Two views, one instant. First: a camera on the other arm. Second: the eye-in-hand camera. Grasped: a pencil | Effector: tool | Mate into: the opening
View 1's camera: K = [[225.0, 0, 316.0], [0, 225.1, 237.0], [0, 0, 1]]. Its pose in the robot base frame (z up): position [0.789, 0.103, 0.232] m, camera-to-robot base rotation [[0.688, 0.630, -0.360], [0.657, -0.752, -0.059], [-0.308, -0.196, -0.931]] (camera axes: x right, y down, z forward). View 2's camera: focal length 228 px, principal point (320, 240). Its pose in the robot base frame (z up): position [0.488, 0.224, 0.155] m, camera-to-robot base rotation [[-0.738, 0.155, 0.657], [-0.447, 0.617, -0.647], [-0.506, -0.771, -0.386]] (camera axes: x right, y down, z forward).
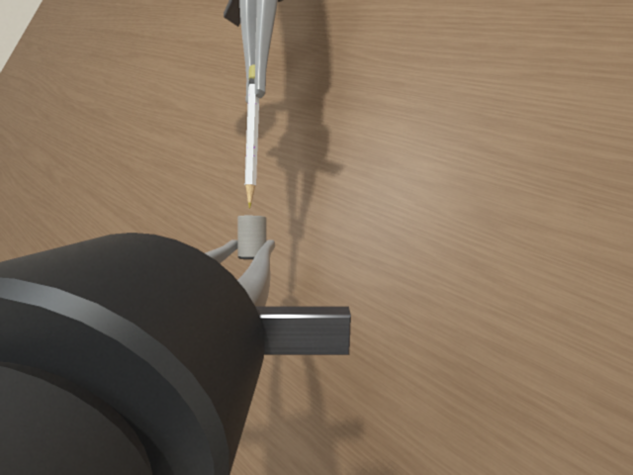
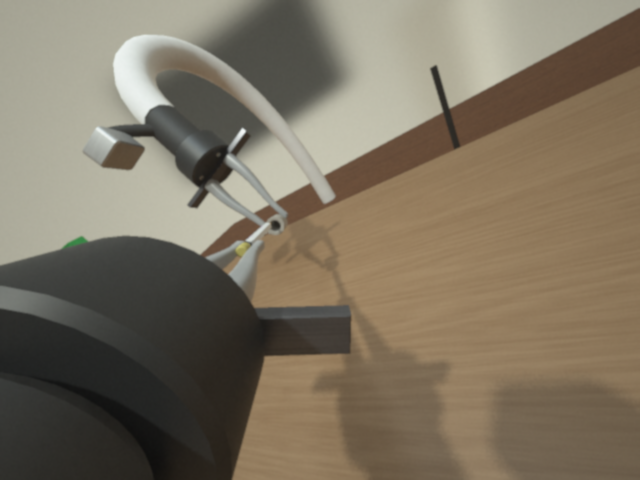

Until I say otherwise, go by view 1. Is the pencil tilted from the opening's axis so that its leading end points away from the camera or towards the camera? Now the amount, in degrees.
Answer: 1° towards
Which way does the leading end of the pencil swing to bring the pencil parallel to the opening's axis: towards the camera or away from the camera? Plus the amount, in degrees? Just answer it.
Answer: 1° away
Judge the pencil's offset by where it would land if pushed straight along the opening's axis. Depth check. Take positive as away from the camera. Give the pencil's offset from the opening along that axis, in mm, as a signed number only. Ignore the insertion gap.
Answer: -5.0
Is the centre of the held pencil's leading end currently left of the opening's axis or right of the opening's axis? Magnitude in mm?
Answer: 1.9 mm left
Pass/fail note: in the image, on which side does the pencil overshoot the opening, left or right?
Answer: Left
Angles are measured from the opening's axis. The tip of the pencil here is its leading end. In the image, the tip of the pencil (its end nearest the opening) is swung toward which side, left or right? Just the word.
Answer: left
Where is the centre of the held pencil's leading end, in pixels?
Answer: (249, 208)
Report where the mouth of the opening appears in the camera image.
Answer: (252, 216)
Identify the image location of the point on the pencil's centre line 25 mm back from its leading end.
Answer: (250, 173)
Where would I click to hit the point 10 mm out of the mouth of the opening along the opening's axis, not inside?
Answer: (252, 203)
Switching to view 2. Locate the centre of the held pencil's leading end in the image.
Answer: (270, 223)
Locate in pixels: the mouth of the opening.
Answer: (275, 226)
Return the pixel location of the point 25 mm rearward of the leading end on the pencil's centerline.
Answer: (265, 228)
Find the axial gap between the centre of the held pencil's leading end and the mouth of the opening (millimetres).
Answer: 5.3
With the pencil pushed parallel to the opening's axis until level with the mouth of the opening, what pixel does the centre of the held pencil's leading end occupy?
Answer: (271, 222)
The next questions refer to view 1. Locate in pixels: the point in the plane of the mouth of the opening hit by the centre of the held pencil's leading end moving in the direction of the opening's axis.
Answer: (249, 215)
